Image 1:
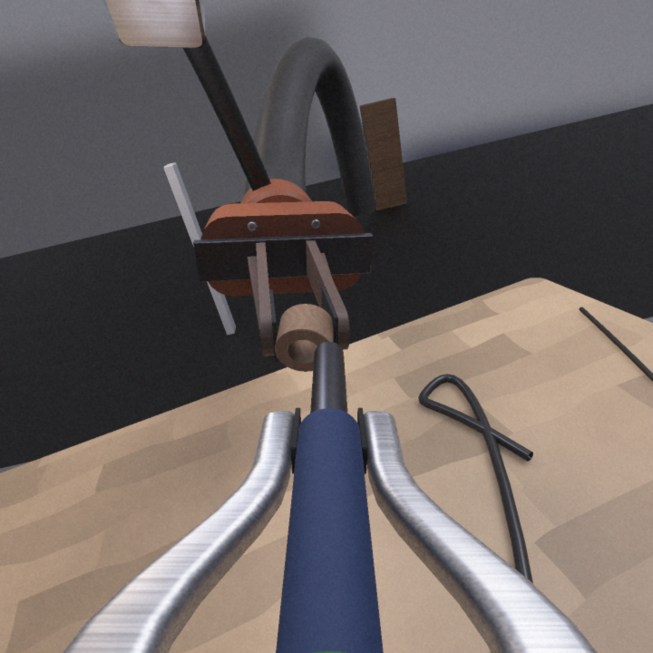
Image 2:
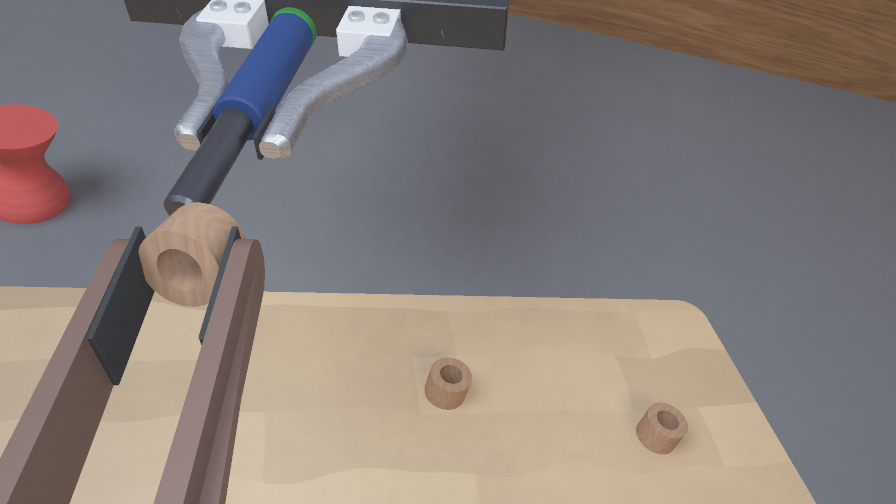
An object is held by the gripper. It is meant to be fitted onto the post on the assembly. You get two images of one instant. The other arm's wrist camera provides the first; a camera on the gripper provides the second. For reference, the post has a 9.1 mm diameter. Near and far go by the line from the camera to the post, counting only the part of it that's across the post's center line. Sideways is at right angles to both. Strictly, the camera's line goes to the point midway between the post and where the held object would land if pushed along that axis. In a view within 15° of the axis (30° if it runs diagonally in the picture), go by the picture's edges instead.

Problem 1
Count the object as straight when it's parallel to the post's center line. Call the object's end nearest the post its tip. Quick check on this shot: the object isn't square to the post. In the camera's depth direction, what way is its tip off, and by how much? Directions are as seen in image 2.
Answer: Away from the camera, 11°
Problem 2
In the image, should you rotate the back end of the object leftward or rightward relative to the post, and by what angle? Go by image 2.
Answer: Rightward, 9°
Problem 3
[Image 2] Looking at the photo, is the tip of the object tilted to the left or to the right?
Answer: To the right.
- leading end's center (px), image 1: (303, 351)
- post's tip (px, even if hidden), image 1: (328, 353)
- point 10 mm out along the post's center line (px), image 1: (328, 338)
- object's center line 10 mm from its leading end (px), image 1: (306, 331)
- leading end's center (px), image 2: (208, 239)
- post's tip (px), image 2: (181, 213)
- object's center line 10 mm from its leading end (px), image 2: (187, 261)
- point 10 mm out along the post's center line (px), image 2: (162, 243)
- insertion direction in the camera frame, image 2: [0.16, -0.71, 0.69]
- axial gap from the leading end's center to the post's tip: 5.1 mm
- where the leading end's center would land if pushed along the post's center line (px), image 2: (217, 224)
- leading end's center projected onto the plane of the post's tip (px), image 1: (302, 359)
